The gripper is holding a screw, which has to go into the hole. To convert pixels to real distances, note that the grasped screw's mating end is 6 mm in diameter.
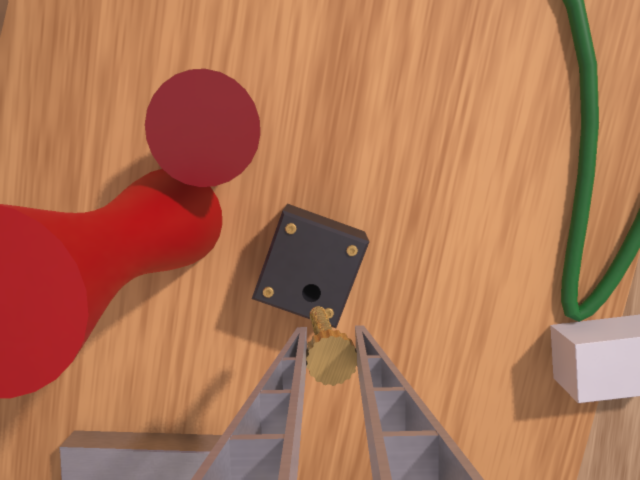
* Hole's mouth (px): (311, 293)
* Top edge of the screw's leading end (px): (317, 306)
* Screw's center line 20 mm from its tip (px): (323, 332)
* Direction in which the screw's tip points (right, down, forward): [-0.09, -0.17, 0.98]

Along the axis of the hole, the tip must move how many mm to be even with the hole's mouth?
Hard to tell from nearly end-on: roughly 16 to 40 mm. A side view would settle it.
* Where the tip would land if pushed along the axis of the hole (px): (318, 293)
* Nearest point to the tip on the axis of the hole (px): (309, 313)

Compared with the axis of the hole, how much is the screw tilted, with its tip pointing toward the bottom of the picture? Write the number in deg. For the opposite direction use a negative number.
0.1

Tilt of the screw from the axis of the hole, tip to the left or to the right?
Left
